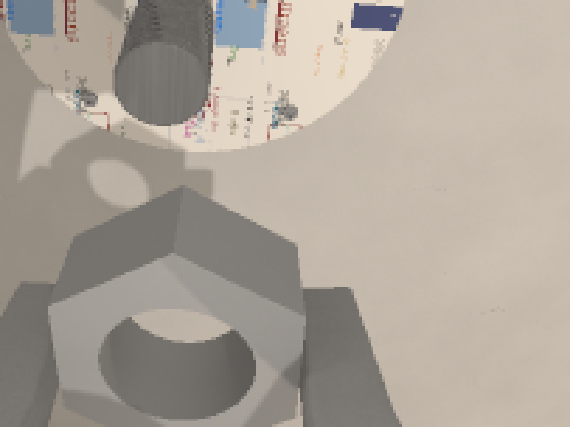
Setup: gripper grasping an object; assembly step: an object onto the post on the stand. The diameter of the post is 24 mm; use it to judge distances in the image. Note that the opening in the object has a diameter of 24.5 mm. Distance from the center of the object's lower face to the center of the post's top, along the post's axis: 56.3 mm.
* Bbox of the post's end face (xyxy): [115, 46, 205, 125]
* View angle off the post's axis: 30°

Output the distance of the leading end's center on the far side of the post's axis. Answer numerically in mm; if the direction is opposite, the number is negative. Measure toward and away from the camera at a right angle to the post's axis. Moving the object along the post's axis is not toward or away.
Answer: 9
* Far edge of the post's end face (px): [155, 124]
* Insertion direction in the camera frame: [0.00, -0.45, 0.89]
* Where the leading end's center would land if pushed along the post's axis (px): [199, 124]

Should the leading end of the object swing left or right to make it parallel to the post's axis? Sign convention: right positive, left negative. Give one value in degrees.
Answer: -1

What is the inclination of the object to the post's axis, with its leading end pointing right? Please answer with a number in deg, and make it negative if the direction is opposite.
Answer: 1
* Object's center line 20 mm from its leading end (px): [176, 367]

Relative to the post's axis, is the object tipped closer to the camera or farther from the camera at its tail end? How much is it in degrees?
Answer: Closer, 9°
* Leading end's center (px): [185, 291]
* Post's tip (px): [160, 87]
